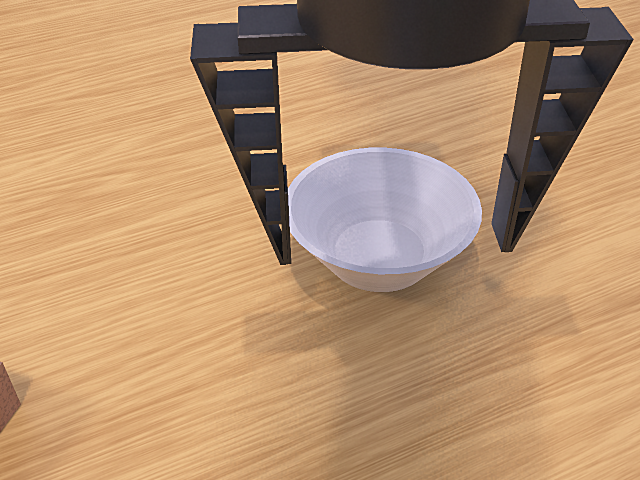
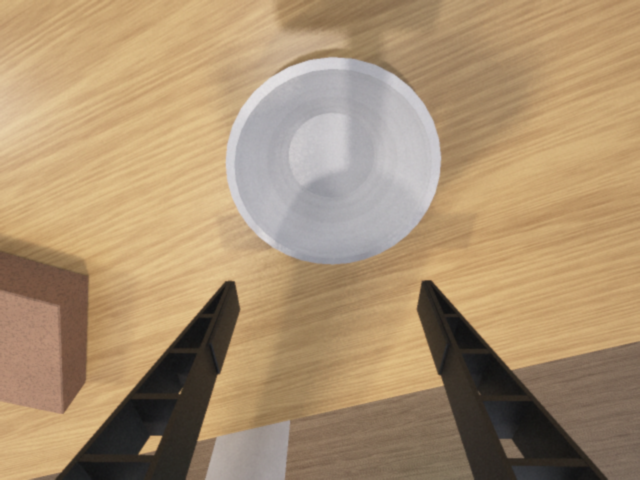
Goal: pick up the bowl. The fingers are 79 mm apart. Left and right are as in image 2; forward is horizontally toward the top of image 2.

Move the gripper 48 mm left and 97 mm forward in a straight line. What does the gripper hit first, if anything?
Nothing
